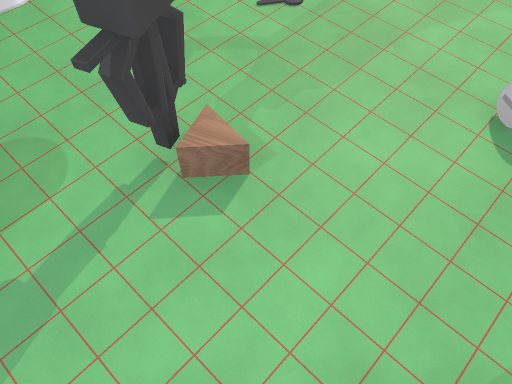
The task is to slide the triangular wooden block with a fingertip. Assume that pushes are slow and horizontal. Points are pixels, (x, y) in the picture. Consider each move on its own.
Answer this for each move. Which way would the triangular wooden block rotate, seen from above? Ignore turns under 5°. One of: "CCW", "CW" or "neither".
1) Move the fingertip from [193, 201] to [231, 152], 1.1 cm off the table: CCW
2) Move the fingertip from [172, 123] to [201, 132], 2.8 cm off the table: neither
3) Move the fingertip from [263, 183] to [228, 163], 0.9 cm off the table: CCW
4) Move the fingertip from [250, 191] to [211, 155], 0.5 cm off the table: CCW
